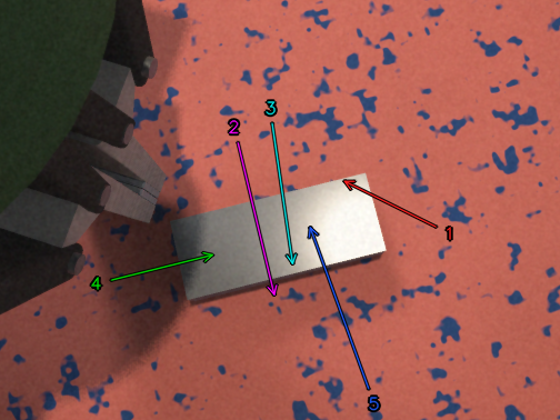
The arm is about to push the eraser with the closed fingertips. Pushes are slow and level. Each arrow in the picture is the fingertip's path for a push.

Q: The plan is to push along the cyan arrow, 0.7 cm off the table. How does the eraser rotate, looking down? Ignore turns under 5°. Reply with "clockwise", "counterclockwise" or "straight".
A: clockwise
